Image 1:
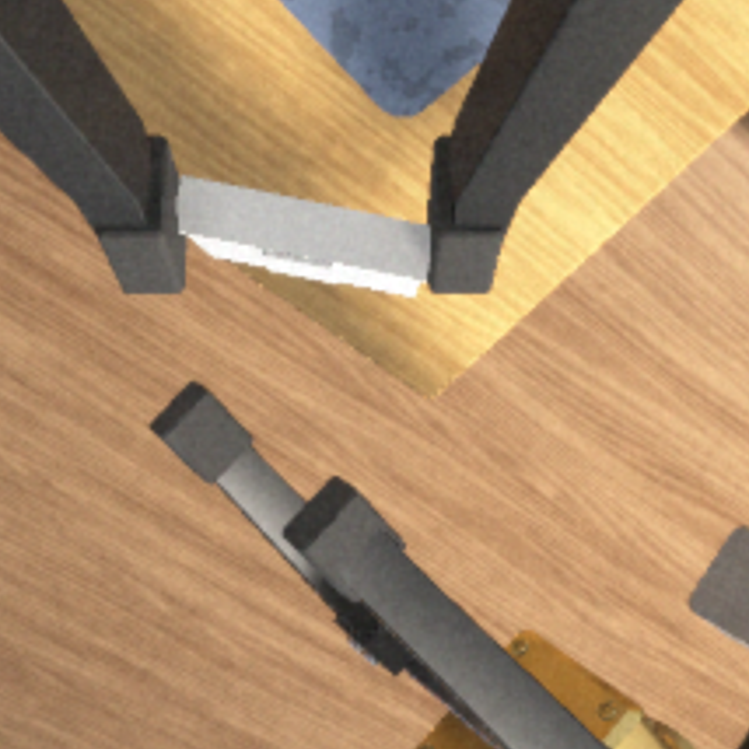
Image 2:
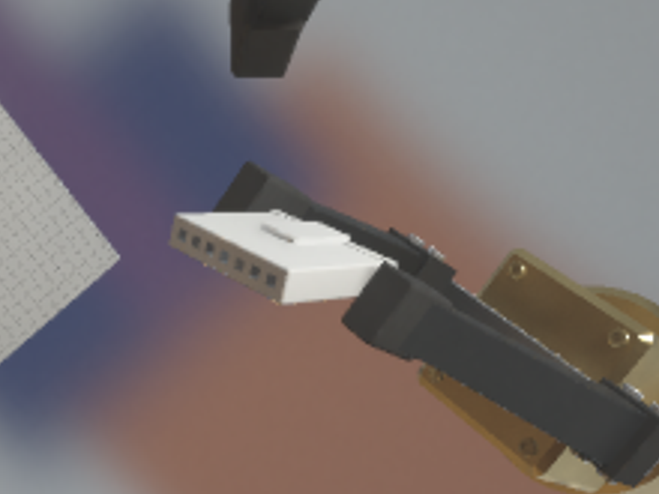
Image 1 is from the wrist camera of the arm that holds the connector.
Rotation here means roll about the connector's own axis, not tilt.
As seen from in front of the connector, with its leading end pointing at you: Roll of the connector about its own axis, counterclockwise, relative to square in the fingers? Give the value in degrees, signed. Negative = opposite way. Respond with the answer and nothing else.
11
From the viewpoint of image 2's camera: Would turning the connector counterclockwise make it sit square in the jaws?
No
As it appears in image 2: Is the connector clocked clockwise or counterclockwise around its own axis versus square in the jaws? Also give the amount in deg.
Counterclockwise, 11 deg
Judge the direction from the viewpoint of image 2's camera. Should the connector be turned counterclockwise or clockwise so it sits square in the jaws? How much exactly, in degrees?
Clockwise, 11 deg
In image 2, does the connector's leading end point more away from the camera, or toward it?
Toward
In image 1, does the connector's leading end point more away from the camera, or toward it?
Away
